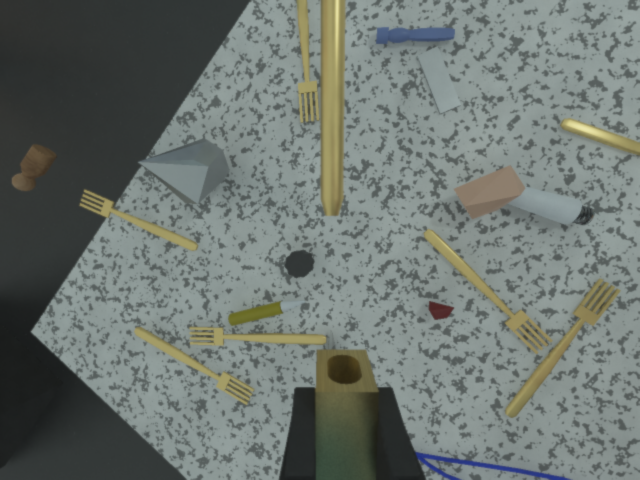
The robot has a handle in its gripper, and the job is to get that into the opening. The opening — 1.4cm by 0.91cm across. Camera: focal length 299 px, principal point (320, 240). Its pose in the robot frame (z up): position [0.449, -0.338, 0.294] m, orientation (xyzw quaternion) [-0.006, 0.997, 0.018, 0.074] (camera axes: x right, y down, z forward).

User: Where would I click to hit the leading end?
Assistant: (332, 215)

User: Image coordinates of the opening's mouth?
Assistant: (343, 368)

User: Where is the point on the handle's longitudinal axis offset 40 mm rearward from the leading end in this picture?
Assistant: (333, 42)

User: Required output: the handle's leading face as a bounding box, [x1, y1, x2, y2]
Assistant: [325, 214, 338, 216]

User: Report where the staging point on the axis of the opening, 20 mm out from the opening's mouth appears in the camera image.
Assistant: (344, 298)

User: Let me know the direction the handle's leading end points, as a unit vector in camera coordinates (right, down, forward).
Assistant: [0.00, 0.99, 0.15]

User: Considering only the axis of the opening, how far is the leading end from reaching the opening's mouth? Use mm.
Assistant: 41.8 mm

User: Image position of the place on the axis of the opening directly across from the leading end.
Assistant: (345, 215)

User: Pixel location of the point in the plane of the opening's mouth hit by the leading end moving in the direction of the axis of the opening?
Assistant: (331, 369)

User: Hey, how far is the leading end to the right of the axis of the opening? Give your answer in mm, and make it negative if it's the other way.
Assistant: -3.5

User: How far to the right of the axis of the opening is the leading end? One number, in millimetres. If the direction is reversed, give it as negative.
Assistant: -3.5

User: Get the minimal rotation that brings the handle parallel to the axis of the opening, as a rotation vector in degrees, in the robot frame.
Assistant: [0, 0, 0]

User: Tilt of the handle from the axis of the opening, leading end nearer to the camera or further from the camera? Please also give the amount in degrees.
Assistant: 0°

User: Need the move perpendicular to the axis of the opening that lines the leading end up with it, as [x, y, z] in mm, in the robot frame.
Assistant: [-3.4, -0.1, -0.9]

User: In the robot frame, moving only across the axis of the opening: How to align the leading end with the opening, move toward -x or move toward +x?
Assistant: -x

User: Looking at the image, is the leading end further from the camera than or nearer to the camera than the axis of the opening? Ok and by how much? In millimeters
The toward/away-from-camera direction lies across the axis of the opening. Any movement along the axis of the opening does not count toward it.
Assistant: Nearer, 0.6 mm

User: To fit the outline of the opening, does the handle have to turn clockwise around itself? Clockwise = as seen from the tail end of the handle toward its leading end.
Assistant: No

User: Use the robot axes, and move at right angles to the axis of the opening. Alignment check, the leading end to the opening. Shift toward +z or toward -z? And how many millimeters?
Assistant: -z, 0.9 mm

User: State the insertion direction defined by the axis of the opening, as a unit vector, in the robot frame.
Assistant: [0.01, 0.99, -0.11]

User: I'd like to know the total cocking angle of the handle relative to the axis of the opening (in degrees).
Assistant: 0°
